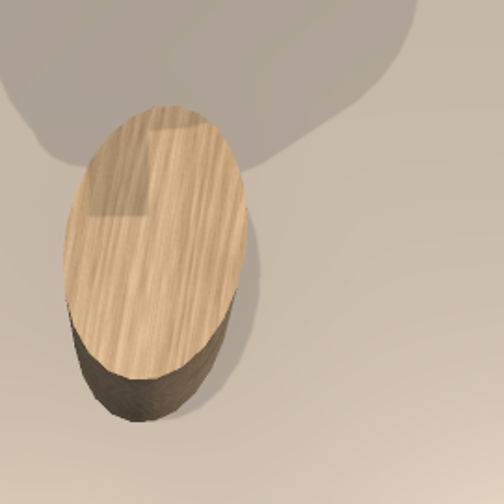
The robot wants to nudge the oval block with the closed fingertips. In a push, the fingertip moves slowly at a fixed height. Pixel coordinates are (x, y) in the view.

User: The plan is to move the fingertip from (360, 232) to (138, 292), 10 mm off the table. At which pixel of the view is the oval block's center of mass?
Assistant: (154, 268)

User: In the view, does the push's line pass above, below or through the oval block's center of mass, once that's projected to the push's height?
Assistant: Through it

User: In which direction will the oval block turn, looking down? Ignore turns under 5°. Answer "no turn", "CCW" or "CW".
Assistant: no turn
